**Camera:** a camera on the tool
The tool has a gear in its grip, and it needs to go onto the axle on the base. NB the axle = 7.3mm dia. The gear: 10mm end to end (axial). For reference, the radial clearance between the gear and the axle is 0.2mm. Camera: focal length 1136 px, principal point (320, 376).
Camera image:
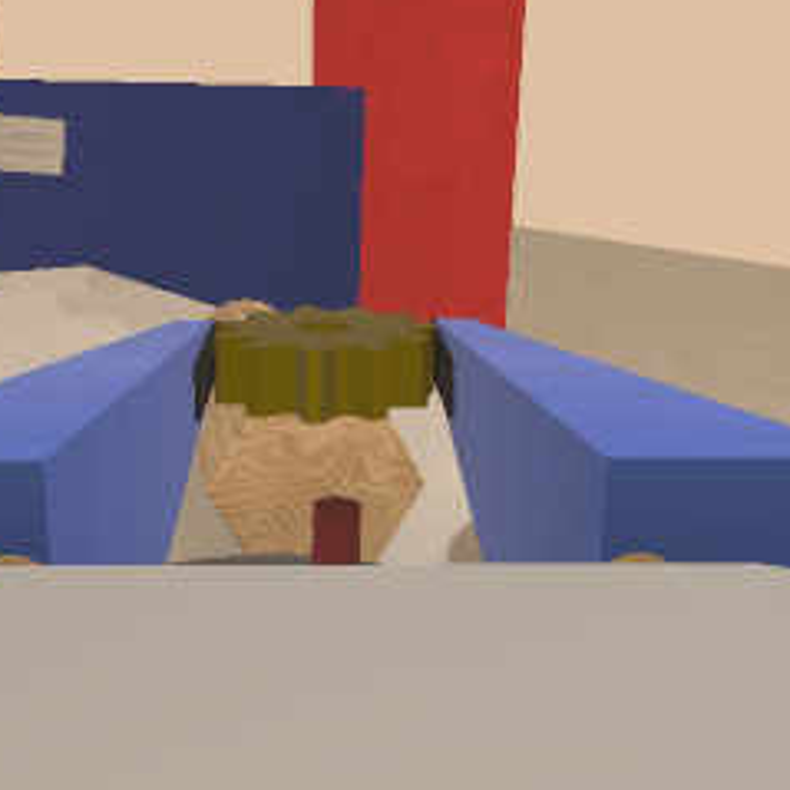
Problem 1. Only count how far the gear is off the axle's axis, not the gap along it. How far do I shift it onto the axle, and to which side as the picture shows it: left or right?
2.2 mm to the right
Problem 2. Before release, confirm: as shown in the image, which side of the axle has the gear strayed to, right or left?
Left
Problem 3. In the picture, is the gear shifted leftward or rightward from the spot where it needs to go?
It's shifted leftward.
